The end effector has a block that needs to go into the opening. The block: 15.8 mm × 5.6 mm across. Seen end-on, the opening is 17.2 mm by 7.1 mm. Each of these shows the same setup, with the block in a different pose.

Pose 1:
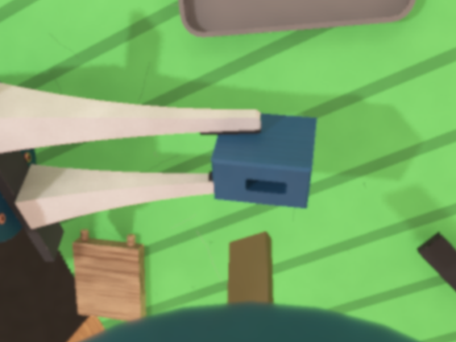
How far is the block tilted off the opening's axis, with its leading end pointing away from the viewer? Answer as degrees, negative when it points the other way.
1.5

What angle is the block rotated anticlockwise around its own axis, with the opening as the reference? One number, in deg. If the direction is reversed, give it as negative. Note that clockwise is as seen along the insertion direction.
25.7

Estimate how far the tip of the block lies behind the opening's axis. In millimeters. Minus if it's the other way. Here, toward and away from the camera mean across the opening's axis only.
-1

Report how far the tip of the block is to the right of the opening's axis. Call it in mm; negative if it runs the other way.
-2

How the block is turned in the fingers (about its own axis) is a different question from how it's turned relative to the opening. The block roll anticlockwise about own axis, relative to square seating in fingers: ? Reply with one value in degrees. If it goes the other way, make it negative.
25.7

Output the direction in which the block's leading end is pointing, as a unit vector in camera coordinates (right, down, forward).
[0.01, -0.77, 0.63]

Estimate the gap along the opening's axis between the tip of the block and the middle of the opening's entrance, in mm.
29

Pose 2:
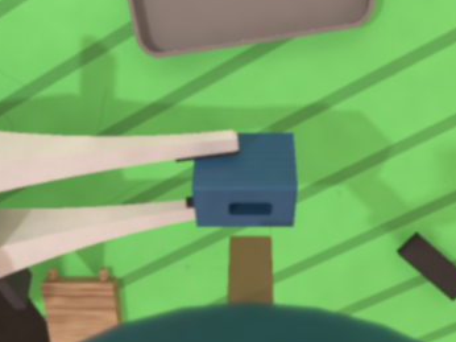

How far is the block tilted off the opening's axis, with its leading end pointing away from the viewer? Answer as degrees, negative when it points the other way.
0.0

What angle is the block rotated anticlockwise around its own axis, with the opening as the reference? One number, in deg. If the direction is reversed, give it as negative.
0.0

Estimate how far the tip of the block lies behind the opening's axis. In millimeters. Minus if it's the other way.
0

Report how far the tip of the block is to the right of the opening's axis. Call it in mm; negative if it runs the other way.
0

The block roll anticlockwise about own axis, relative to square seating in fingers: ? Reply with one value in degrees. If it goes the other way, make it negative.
0.0

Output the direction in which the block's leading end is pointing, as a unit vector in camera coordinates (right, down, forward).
[0.01, -0.77, 0.63]

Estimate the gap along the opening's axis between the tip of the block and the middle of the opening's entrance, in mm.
16

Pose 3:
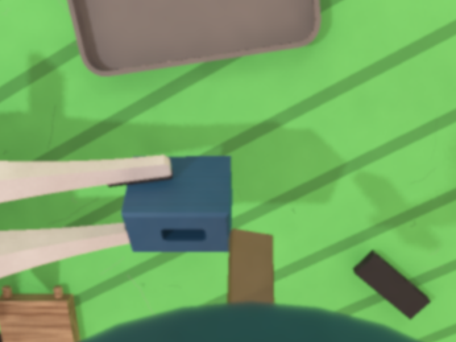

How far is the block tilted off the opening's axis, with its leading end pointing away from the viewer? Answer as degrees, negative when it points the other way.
-6.0

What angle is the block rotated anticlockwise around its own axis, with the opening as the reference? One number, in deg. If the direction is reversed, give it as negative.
-15.8

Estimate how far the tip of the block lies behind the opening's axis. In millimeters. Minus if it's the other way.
-9

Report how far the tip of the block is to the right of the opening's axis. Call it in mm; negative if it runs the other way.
25

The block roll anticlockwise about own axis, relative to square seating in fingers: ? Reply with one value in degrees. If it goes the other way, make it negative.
-15.8

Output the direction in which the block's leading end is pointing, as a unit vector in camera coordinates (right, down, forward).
[0.01, -0.83, 0.55]

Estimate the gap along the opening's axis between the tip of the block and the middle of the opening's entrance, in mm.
6

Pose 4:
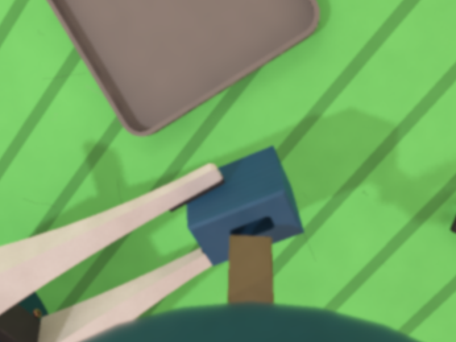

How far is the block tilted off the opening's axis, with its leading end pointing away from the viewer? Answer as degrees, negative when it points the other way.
-9.0

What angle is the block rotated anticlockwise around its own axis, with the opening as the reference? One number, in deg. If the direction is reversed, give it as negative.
-24.9

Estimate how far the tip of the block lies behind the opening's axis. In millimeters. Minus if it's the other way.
-2

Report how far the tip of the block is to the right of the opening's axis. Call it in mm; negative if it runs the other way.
-1

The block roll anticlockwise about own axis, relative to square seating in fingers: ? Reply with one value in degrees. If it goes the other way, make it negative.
-3.5

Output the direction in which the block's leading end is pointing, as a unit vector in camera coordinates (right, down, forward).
[0.01, -0.77, 0.63]

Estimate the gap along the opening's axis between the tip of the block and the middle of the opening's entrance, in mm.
8

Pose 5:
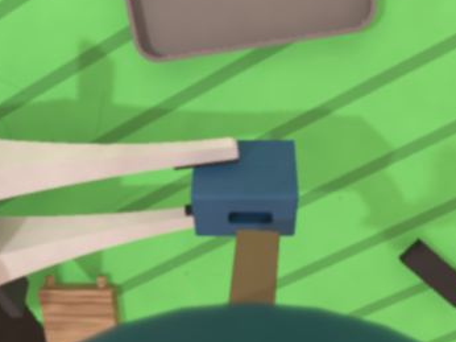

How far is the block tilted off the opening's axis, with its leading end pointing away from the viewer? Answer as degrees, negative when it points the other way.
-7.7

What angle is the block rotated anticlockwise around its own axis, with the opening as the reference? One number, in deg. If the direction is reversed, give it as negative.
1.5

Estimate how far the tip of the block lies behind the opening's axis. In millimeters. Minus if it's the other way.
-4

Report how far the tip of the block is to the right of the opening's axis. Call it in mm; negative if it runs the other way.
3

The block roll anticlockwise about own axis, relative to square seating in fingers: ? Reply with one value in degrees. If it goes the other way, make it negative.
1.8

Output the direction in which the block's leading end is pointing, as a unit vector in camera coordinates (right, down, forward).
[0.09, -0.85, 0.52]

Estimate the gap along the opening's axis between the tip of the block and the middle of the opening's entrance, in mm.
11

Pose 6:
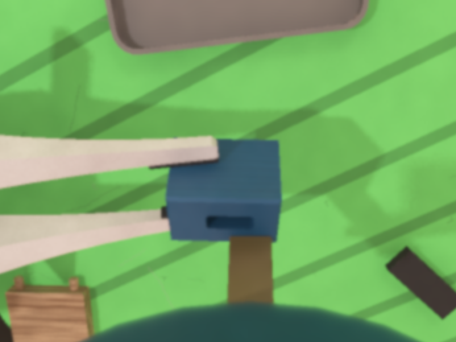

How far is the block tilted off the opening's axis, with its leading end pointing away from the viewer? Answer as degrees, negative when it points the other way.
0.0

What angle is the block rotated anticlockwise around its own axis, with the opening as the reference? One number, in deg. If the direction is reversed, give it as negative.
2.0

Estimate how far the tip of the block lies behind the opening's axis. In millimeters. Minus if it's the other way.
10

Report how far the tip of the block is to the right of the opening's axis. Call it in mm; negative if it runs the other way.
8

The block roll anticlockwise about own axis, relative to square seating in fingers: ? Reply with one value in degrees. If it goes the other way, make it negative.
0.0

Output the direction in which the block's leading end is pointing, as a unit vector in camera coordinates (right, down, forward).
[0.01, -0.77, 0.63]

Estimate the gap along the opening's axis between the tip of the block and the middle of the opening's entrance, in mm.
0

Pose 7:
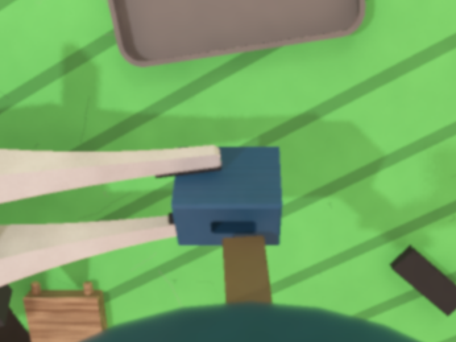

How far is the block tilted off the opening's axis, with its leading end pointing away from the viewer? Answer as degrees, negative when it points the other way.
0.7

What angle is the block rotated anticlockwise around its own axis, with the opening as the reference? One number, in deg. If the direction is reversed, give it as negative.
0.0

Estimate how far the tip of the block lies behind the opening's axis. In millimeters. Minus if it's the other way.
2

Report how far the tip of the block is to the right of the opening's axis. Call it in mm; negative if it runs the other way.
4

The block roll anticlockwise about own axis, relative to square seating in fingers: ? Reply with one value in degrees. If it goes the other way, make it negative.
0.0

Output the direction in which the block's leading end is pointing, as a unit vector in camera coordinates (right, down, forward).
[-0.07, -0.76, 0.64]

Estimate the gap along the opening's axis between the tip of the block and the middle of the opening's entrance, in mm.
4
